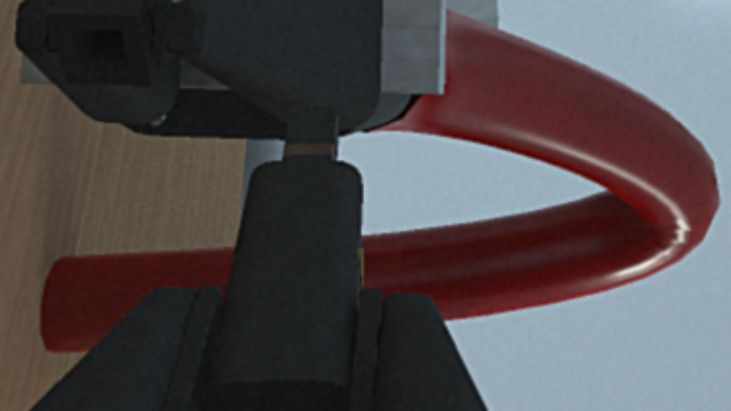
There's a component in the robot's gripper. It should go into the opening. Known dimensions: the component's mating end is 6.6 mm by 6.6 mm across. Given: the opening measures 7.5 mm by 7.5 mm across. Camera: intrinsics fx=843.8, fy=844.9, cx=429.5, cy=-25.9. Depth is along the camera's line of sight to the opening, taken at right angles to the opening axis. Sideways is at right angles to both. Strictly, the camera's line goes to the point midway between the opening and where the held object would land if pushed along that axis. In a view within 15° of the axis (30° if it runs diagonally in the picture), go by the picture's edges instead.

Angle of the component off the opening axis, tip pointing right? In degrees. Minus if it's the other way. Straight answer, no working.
-1

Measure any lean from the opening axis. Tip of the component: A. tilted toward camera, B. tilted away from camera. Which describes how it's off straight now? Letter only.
B

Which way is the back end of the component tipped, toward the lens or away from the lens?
Toward the lens

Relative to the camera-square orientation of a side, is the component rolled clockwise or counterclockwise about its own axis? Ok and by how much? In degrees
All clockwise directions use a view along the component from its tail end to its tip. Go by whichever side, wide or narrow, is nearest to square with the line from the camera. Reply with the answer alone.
counterclockwise, 8°

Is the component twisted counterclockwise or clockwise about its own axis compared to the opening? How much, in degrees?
0°

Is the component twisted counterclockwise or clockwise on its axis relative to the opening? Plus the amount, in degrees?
0°

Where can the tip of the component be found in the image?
(315, 119)

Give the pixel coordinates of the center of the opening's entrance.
(100, 50)

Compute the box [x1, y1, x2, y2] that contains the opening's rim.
[70, 29, 130, 71]

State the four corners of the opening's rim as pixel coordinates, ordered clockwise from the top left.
(70, 29), (121, 30), (130, 71), (80, 70)

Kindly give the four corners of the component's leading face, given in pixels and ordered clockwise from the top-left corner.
(296, 105), (333, 105), (334, 134), (298, 134)

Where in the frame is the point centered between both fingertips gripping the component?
(293, 310)

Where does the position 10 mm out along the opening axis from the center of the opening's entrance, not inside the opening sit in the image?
(75, 94)

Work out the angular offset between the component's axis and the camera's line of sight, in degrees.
39°

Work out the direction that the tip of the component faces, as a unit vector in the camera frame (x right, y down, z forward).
[-0.04, -0.48, 0.87]

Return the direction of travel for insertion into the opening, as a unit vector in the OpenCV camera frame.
[0.01, -0.53, 0.85]

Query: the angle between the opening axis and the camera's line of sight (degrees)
42°

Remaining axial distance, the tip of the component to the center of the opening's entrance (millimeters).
8 mm

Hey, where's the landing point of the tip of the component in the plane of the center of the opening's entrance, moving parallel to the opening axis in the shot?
(322, 85)

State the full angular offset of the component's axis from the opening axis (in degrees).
4°
